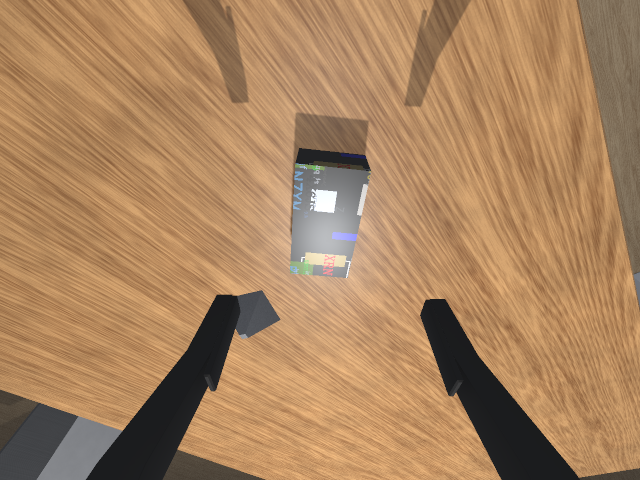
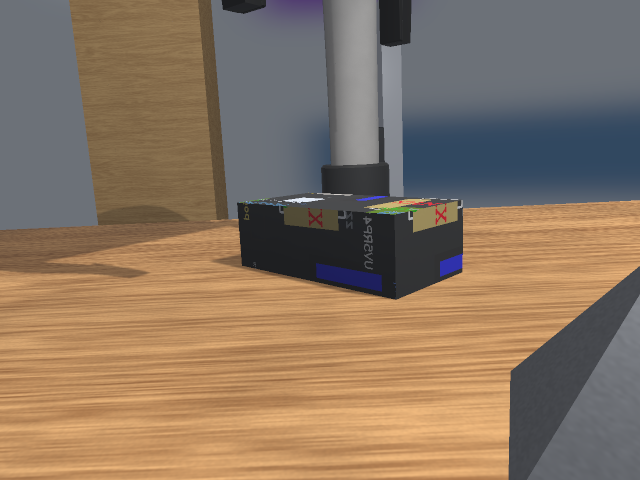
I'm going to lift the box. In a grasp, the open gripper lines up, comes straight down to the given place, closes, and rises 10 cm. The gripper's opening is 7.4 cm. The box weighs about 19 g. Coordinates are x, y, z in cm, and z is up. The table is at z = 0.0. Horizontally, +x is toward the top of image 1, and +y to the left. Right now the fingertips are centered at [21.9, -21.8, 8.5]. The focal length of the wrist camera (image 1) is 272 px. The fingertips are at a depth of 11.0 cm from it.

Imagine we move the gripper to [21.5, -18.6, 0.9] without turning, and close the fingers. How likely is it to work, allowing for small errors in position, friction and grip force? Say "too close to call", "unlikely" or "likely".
unlikely

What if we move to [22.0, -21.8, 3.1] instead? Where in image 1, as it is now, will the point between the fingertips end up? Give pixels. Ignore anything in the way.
[328, 229]

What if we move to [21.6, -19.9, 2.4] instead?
[296, 227]

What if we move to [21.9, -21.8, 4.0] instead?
[329, 239]

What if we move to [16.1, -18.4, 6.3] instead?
[271, 341]

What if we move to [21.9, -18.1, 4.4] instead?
[258, 243]

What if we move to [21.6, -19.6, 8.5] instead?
[278, 309]

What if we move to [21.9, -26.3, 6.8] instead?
[429, 276]

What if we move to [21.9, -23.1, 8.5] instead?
[363, 305]
